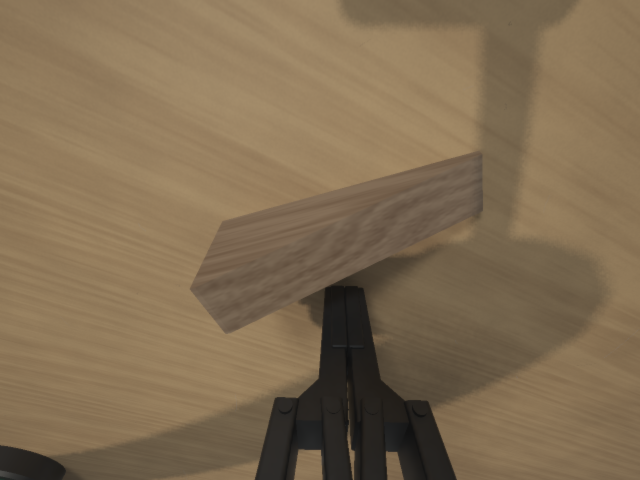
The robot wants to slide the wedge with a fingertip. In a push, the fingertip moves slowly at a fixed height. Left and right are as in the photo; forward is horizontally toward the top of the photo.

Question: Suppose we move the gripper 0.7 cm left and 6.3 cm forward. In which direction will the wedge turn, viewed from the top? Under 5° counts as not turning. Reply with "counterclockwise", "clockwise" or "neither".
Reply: counterclockwise

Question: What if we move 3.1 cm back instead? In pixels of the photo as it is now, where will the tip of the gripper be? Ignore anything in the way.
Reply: [340, 343]
